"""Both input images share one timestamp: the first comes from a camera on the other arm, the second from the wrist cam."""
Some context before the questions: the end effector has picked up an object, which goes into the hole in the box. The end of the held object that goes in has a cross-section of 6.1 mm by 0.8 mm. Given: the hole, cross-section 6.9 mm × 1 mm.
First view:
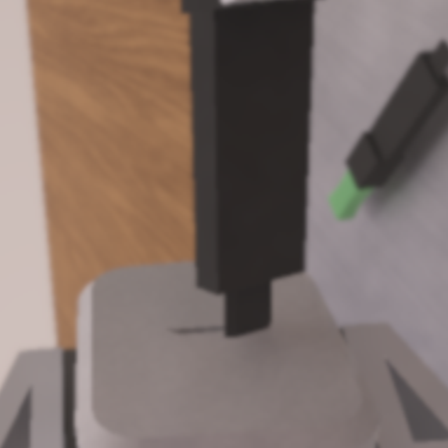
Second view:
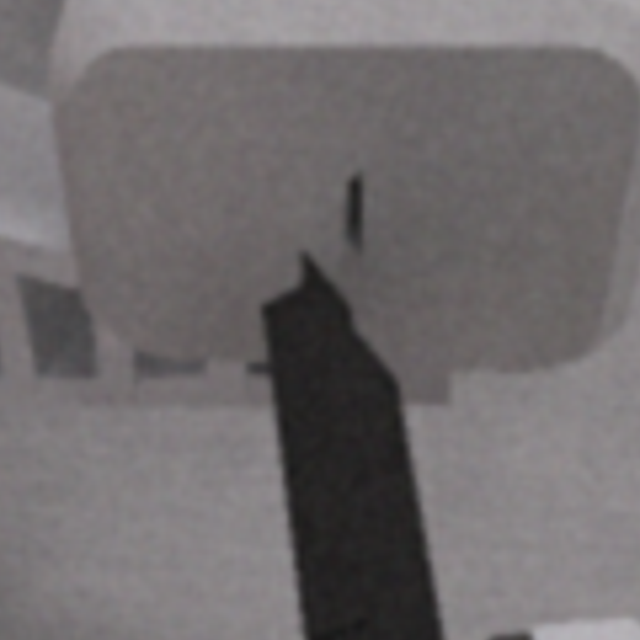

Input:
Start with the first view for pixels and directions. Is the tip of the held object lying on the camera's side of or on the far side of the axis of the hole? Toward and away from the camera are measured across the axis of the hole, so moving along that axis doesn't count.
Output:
Camera's side
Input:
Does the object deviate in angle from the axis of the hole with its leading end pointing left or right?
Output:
Right
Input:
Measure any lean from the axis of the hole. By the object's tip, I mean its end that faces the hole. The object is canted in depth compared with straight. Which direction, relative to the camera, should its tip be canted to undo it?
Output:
Away from the camera
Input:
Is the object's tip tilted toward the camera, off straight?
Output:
Yes.
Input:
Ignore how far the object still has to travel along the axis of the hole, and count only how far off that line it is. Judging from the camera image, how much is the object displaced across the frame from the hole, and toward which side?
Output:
5.1 mm toward the right
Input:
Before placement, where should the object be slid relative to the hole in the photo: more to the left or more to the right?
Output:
It should be slid more to the left.
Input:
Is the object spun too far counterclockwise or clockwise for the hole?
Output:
Counterclockwise
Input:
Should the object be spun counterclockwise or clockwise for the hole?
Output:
Clockwise
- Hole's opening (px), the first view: [200, 330]
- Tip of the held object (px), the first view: [250, 331]
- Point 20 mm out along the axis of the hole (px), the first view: [199, 141]
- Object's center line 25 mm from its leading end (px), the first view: [252, 66]
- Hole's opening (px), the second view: [353, 212]
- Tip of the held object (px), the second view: [321, 279]
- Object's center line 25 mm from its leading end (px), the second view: [371, 604]
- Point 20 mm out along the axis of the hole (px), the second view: [318, 469]
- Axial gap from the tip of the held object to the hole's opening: 0.5 mm
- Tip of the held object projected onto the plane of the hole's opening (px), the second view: [322, 273]
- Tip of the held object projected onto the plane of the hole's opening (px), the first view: [250, 336]
